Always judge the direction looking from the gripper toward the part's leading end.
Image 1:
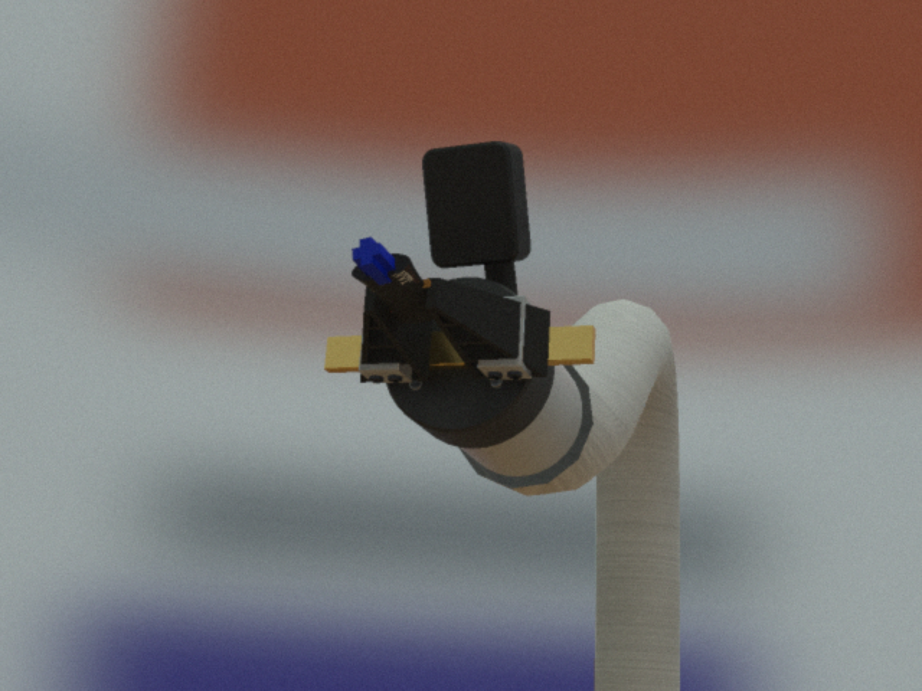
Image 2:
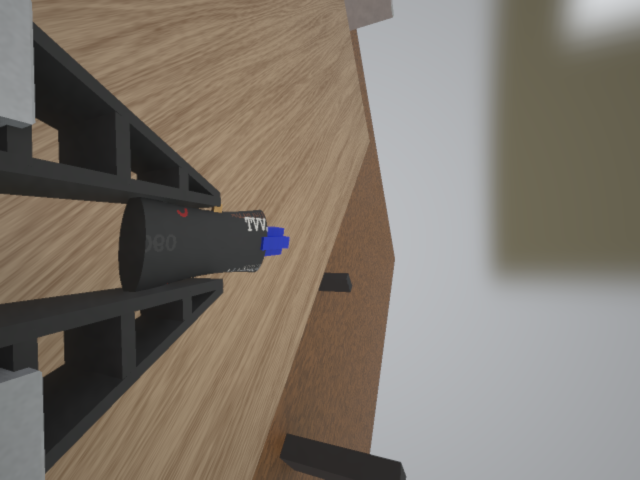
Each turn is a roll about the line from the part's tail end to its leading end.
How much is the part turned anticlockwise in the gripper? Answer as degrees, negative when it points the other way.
-10
